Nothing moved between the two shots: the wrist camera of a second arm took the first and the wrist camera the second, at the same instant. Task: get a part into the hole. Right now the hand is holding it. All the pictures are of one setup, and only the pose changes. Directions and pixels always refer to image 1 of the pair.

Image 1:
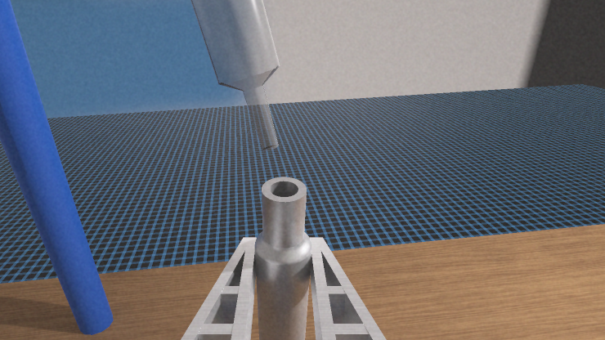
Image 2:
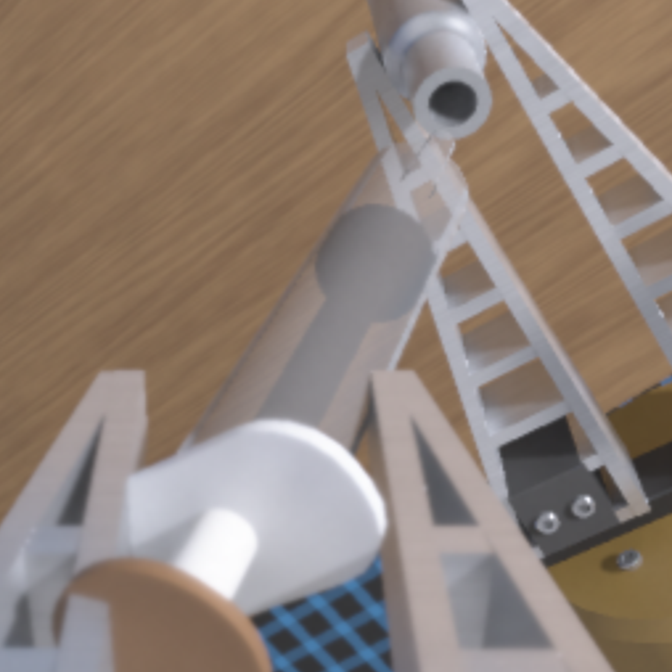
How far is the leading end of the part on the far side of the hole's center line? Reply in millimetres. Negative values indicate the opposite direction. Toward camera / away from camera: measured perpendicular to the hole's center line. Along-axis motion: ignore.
0.8
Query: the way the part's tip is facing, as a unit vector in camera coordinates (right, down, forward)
[0.27, 0.87, 0.40]

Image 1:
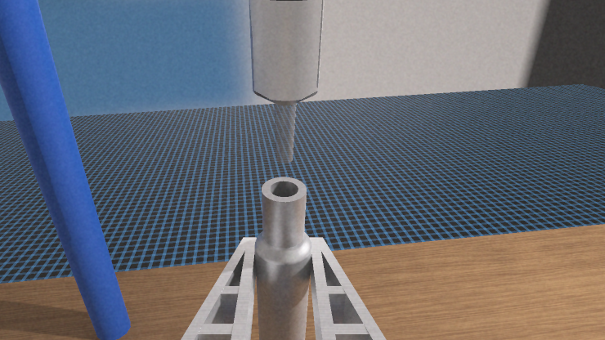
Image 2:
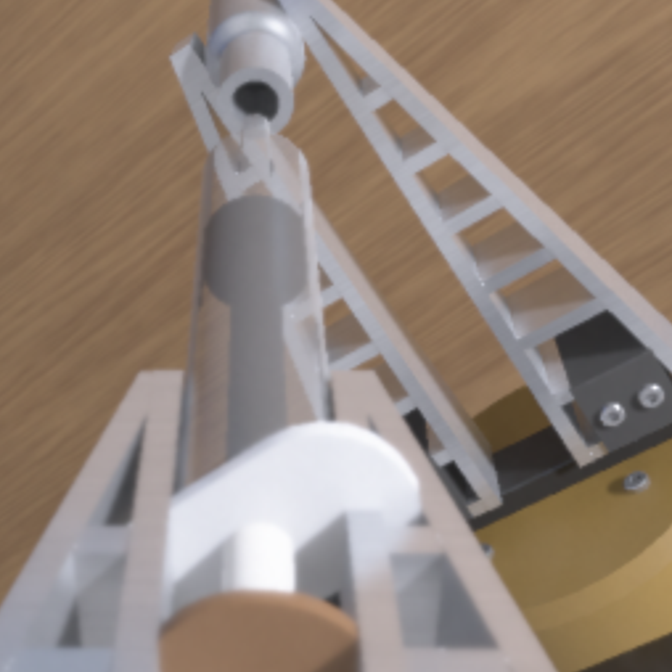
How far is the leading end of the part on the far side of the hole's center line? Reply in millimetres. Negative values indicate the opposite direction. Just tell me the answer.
0.0
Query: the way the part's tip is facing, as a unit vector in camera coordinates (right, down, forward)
[-0.01, 0.80, 0.60]

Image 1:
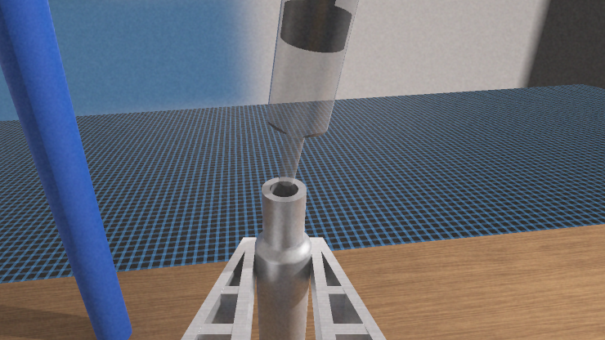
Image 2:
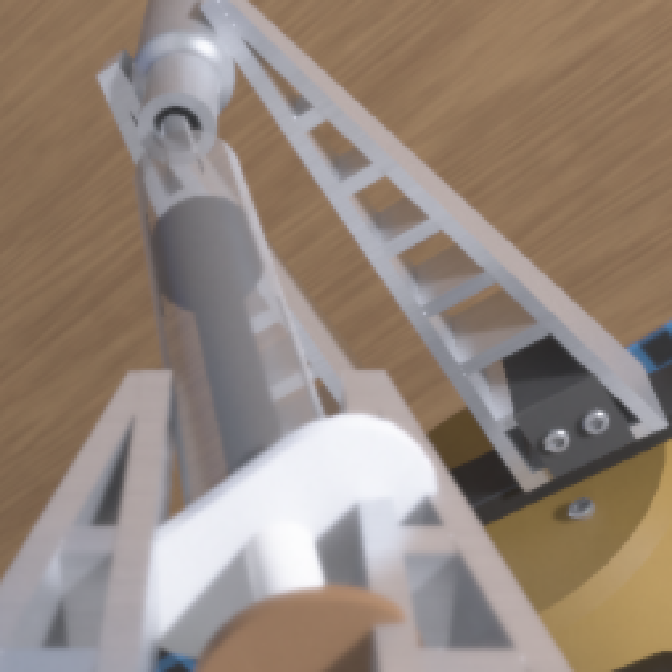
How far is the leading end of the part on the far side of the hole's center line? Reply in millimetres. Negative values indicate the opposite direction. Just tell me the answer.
1.1
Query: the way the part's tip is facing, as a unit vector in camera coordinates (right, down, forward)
[-0.14, 0.75, 0.65]

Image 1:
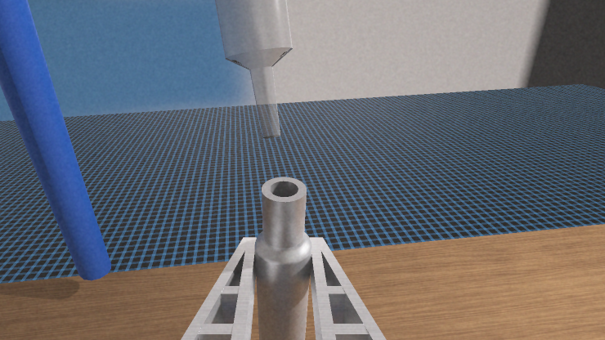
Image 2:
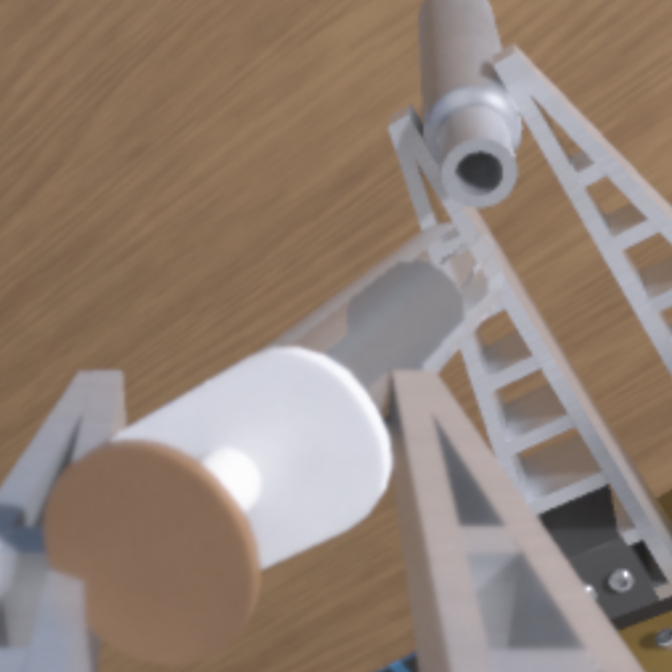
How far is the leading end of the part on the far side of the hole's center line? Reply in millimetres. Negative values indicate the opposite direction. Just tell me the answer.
-4.2
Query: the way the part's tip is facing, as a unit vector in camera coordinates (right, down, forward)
[0.14, 0.94, 0.30]

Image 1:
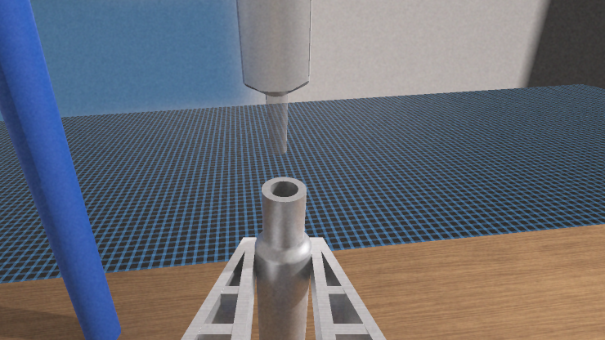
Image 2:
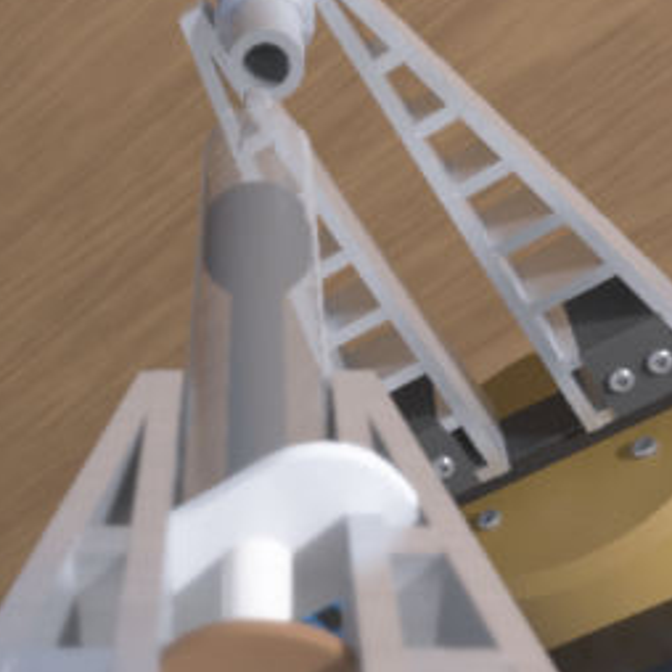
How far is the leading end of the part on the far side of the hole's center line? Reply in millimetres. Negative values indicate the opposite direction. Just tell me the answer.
0.3
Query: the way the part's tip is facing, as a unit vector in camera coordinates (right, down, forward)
[0.02, 0.78, 0.62]
